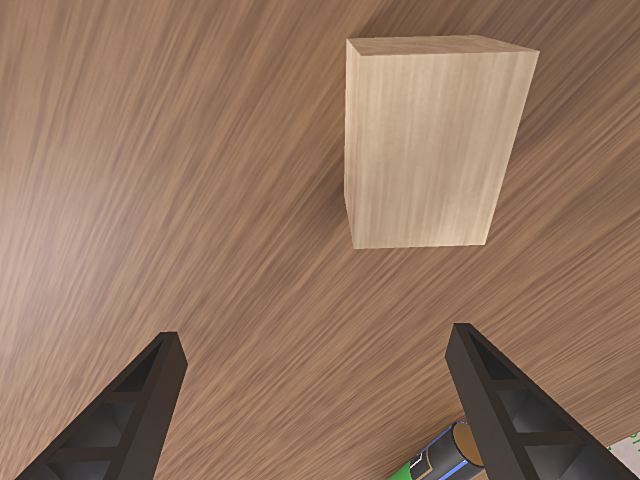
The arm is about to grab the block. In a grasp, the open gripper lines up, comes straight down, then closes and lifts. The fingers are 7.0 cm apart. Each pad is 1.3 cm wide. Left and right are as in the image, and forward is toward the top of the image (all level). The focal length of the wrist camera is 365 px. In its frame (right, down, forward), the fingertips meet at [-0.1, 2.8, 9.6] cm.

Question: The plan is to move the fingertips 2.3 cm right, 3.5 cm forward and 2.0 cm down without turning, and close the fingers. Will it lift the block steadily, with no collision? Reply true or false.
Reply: true

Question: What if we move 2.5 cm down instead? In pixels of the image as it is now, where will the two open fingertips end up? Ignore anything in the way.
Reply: [204, 285] and [424, 279]

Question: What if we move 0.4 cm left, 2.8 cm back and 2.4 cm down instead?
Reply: [206, 346] and [400, 340]

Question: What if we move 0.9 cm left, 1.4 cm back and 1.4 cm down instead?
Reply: [173, 342] and [396, 335]
